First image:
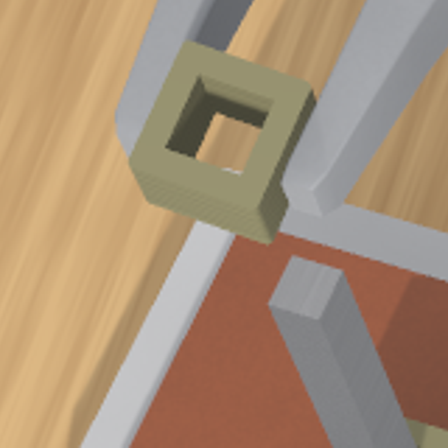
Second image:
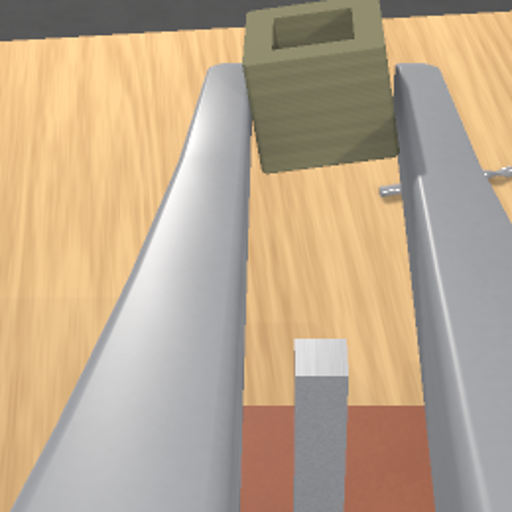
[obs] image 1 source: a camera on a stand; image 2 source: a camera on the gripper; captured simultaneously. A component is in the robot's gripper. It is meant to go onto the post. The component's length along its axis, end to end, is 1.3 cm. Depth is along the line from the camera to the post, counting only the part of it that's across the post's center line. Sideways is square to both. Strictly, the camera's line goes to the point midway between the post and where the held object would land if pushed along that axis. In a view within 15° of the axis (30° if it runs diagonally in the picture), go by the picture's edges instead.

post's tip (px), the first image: (305, 287)
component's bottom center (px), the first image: (236, 161)
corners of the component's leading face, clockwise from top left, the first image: (201, 78), (326, 122), (271, 247), (144, 202)
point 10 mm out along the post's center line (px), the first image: (287, 246)
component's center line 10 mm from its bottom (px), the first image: (223, 132)
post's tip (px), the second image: (321, 357)
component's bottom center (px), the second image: (329, 134)
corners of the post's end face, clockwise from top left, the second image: (294, 338), (346, 338), (348, 376), (295, 376)
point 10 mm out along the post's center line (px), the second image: (322, 295)
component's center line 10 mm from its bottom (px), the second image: (316, 51)
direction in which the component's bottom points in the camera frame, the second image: [0.15, 0.90, 0.41]
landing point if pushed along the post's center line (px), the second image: (324, 348)
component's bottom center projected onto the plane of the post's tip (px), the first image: (296, 298)

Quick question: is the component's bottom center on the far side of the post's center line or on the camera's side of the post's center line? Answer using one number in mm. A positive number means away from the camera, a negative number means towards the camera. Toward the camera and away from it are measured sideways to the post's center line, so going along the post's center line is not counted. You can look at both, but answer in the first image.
-0.7

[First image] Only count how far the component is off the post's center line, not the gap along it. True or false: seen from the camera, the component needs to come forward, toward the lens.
False

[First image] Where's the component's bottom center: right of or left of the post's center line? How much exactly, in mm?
left, 1.4 mm

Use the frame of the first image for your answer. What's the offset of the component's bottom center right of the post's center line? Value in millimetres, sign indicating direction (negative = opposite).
-1.4

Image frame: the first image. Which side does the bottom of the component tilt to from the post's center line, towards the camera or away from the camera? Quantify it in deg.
away, 12°

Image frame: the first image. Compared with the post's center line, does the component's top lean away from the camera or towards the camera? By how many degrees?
towards, 12°

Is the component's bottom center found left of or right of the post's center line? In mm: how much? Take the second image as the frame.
right, 0.4 mm
